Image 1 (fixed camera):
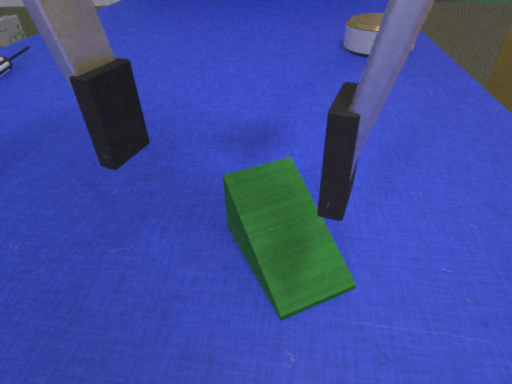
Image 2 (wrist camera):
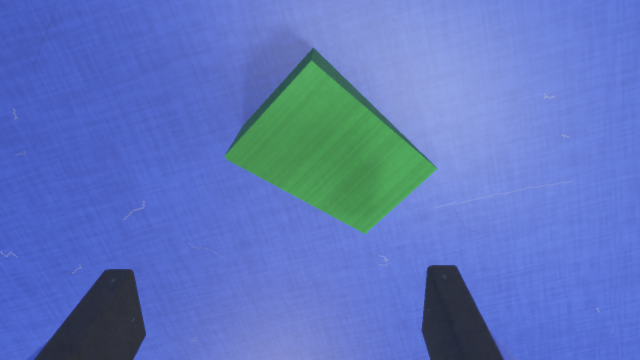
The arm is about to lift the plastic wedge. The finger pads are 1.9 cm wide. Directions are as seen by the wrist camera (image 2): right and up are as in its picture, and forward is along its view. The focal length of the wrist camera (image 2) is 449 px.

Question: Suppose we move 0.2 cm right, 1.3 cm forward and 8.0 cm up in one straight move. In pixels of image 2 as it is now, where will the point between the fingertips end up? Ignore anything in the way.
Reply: [293, 14]

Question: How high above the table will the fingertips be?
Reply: 1.7 cm

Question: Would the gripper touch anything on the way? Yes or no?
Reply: No

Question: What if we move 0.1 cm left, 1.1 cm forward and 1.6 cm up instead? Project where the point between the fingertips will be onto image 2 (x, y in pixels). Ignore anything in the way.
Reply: [280, 235]
